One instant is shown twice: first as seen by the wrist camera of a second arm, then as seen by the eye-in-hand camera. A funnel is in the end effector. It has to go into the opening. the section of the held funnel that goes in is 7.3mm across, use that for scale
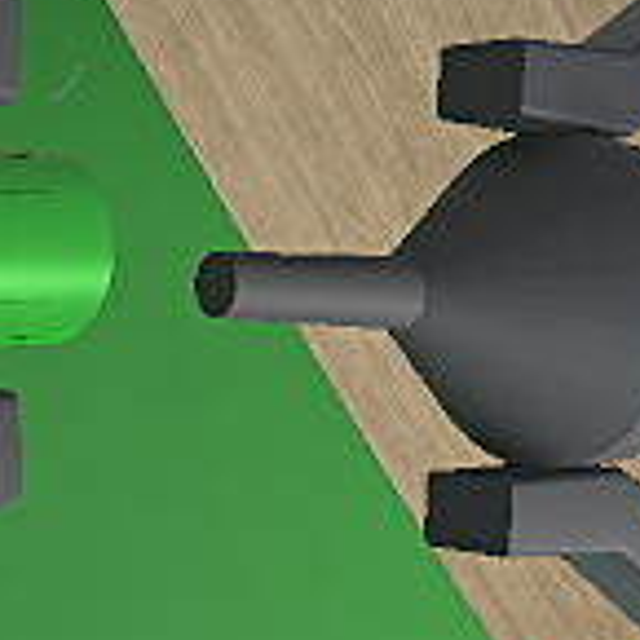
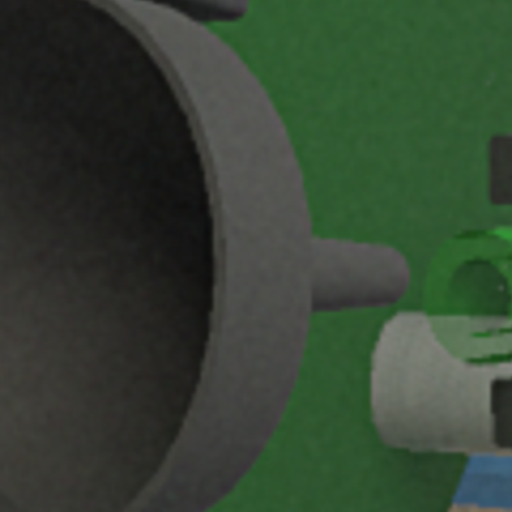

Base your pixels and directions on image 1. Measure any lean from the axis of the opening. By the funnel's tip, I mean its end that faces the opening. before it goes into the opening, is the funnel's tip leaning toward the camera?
no

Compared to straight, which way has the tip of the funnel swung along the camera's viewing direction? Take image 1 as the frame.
Away from the camera

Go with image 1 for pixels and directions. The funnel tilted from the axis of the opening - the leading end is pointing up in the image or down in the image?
Up

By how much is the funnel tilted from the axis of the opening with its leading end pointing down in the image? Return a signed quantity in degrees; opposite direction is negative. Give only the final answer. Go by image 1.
-3.3

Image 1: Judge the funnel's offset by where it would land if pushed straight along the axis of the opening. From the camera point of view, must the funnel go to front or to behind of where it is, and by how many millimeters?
To behind, 1.5 mm

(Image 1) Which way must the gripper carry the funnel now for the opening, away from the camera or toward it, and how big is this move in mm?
Away from the camera, 1.5 mm.

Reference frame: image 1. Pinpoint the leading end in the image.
[215, 284]

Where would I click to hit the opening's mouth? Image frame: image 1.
[45, 247]

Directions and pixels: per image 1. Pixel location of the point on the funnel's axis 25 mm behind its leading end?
[408, 293]

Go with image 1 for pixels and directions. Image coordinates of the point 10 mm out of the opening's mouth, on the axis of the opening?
[132, 247]

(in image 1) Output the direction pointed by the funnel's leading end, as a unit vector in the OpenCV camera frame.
[-0.60, -0.05, -0.80]

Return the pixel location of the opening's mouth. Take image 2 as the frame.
[478, 298]

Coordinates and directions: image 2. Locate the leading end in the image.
[382, 276]

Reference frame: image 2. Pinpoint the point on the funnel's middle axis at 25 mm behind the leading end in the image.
[244, 273]

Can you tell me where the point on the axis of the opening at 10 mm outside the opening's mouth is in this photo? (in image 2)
[424, 303]

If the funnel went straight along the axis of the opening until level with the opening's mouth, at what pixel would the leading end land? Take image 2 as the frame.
[489, 268]

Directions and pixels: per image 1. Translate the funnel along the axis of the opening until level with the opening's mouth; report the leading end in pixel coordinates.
[59, 289]

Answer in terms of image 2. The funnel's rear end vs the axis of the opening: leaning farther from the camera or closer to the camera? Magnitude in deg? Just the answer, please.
10.6° closer

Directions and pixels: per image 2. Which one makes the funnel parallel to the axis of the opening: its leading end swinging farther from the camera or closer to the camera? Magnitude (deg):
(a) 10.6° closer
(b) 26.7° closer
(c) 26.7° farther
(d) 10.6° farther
a
